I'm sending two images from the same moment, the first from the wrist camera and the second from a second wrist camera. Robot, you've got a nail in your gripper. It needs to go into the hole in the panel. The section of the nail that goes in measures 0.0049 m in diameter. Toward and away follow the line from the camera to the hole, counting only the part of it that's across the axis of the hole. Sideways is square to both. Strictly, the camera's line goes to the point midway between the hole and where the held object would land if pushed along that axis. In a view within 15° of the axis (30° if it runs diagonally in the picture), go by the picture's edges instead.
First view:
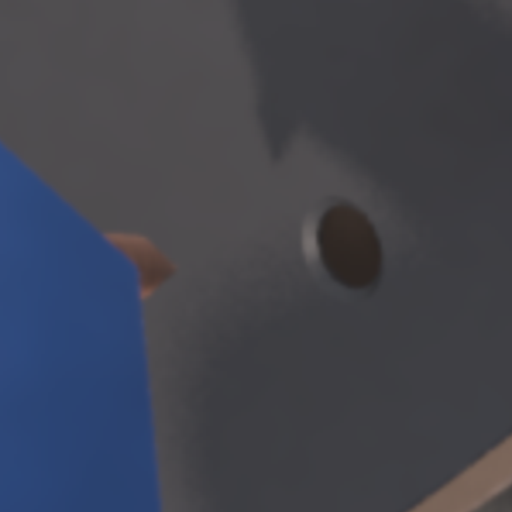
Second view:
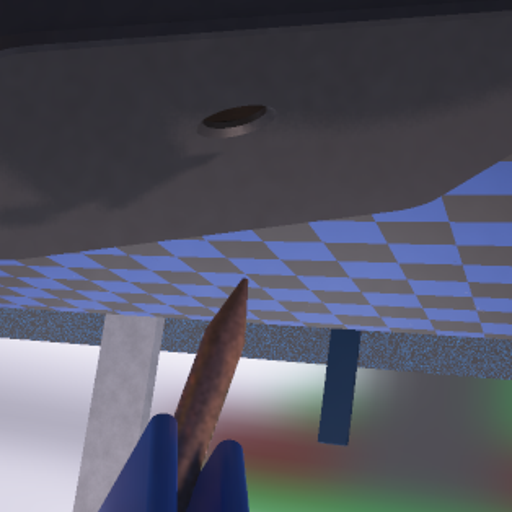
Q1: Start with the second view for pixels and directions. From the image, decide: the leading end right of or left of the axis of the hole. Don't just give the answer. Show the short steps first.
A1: Leading end at [245, 279], hole at [235, 122]
Gap along the axis ≈ 17.9 mm
Pushed straight in, it lands at [218, 133]
Its miss has a component of 19.5 px left
Scale that way ≈ 8.54 px/mm
Offset = 19.5 / 8.54 = 2.3 mm
Answer: Left
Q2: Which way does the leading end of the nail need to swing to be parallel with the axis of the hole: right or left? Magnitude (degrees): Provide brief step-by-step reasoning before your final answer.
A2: Leading end at [245, 279]
20 mm back along its center line: [188, 439]
If it were straight, that would be at [277, 448]
The difference has a component of 83.9 px left
At about 8.8 px/mm, that's 83.9 / 8.8 = 9.5 mm
Its rear end leans asin(9.5 / 20) = 28° that way, so its leading end points right
Answer: 28° left
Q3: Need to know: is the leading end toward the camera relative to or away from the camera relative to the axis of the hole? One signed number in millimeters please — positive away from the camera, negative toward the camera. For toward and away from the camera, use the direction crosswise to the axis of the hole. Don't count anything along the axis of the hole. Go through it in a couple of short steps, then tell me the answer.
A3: The second view: leading end at [245, 279], hole at [235, 122]
The first view: leading end at [172, 268], hole at [341, 250]
Let g be the gap along the axis, d the offset away from the second view's camera, and s the offset to the right in the second view
s ≈ -2.3 mm
In the second view it looks 17.7 mm out along the axis: 0.94 g + 0.33 d = 17.7
In the first view it looks -3.4 mm across the axis (down is positive): -0.81 d + 0.59 s = -3.4
Solving: g = 17.9 mm, d = 2.5 mm
Answer: +2.5
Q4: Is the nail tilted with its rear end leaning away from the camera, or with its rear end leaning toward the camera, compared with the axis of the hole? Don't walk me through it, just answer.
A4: Toward
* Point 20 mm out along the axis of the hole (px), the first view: [165, 318]
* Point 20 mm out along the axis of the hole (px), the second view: [267, 290]
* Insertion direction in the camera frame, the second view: [-0.17, -0.98, 0.10]
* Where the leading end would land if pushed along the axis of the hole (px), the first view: [329, 211]
